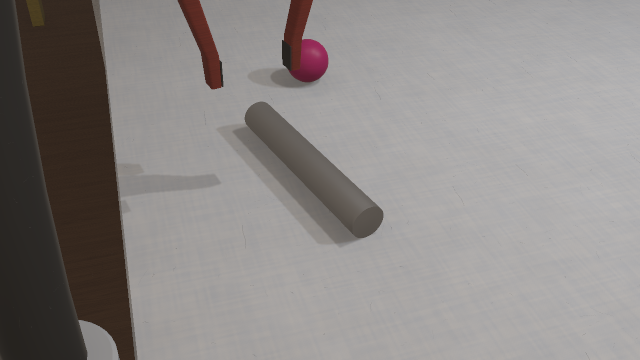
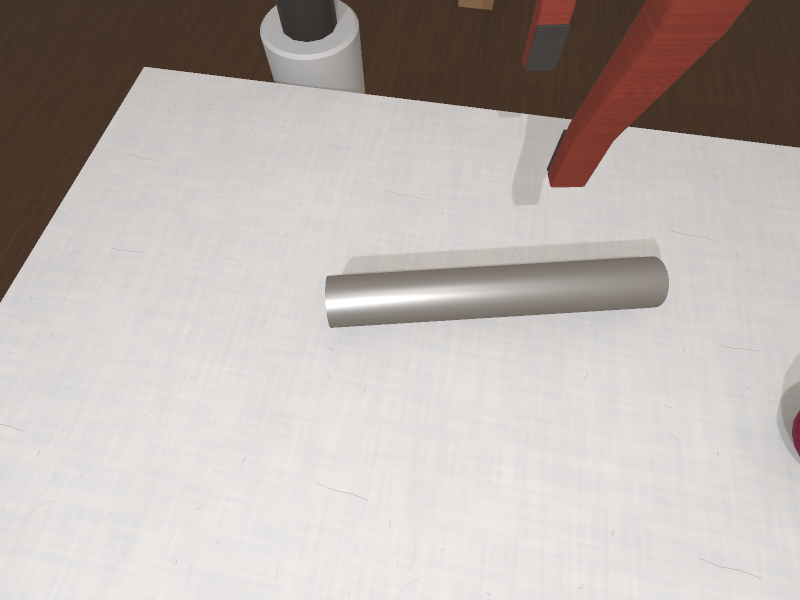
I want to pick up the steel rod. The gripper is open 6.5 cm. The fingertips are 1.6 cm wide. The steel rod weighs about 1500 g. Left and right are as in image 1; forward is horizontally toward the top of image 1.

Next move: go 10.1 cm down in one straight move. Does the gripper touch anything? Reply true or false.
true
